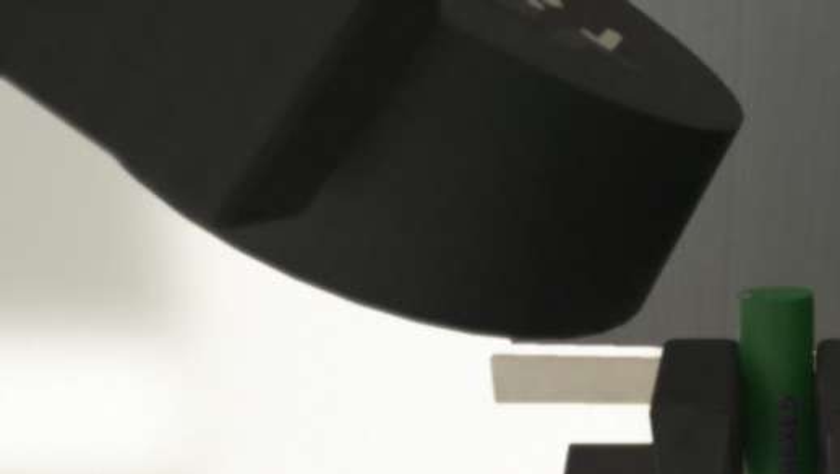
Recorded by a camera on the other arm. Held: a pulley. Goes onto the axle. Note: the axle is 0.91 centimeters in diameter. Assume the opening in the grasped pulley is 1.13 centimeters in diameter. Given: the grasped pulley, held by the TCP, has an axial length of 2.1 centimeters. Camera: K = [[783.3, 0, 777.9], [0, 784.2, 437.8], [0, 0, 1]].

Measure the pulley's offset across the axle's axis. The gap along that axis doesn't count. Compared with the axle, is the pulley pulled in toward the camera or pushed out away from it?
Pulled in
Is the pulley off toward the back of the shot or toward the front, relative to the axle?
Toward the front
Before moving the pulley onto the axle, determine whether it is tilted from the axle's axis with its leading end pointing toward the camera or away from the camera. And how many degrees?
Away, 19°
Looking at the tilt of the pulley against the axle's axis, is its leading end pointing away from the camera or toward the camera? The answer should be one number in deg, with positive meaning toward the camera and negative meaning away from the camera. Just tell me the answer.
-19
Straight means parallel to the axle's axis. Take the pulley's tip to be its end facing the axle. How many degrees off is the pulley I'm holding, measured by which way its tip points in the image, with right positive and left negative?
-30°
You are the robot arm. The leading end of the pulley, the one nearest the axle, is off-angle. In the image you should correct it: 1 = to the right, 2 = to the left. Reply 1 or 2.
1
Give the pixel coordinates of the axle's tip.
(774, 293)
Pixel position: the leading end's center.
(411, 183)
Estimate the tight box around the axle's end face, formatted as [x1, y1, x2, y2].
[736, 286, 813, 301]
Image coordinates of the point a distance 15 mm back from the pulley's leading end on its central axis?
(464, 28)
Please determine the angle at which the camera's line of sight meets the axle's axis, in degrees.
79°
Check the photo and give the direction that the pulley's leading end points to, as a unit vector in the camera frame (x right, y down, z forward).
[-0.52, 0.72, 0.46]
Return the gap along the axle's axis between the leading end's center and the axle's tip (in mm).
14 mm
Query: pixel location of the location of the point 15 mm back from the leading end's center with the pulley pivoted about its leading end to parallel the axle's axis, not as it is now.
(377, 1)
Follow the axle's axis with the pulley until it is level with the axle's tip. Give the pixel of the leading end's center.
(439, 331)
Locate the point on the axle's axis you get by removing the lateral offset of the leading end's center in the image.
(770, 165)
